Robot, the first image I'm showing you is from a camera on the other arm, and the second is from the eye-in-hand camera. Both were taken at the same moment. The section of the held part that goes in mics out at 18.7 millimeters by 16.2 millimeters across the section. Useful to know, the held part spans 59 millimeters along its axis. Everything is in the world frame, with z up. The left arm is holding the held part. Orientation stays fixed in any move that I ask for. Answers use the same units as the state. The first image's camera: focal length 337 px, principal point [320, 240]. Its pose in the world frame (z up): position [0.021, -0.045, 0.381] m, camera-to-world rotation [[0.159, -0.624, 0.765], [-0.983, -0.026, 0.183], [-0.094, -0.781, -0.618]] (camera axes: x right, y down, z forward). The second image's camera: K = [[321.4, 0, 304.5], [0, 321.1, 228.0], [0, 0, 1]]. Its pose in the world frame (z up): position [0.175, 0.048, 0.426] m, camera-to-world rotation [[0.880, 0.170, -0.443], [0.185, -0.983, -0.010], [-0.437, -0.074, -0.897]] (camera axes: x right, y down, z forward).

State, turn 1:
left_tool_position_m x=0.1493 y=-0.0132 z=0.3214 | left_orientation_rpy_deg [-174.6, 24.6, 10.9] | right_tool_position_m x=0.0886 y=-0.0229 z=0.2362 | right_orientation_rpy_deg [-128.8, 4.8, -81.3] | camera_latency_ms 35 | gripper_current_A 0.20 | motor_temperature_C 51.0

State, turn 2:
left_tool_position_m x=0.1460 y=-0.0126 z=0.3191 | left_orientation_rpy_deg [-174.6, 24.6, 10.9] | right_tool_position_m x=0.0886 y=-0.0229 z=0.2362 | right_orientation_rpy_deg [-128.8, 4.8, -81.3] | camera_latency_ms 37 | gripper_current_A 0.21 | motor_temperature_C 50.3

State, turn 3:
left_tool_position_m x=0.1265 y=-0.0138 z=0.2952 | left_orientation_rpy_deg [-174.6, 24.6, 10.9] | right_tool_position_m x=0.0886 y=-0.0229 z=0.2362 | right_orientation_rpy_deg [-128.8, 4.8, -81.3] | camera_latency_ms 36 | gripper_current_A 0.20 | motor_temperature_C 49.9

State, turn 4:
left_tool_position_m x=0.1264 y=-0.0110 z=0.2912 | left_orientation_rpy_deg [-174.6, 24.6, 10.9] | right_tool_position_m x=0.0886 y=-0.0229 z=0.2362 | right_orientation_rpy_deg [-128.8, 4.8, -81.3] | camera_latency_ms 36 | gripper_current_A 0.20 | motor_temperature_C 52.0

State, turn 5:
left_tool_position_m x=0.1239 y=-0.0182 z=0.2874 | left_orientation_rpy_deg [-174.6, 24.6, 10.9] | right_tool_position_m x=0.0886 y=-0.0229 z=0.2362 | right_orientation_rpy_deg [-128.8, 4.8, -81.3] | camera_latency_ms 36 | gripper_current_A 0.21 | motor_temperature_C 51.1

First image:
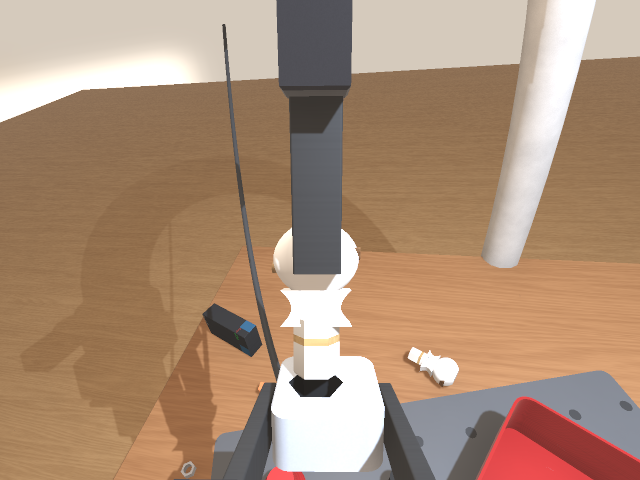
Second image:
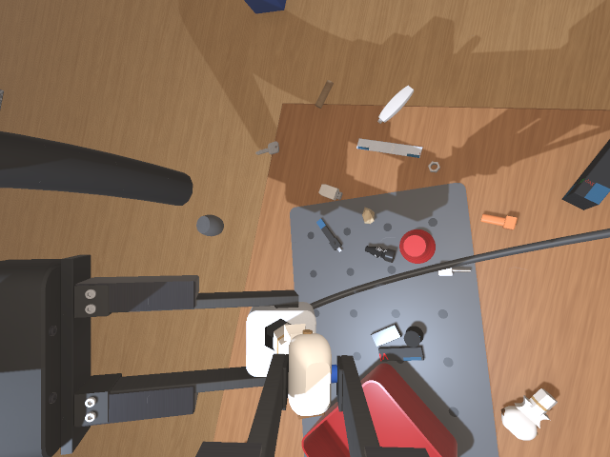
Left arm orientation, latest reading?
[-174.6, 24.6, 10.9]
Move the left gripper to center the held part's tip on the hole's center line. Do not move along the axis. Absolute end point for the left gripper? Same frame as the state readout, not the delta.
x=0.1208 y=-0.0185 z=0.2891
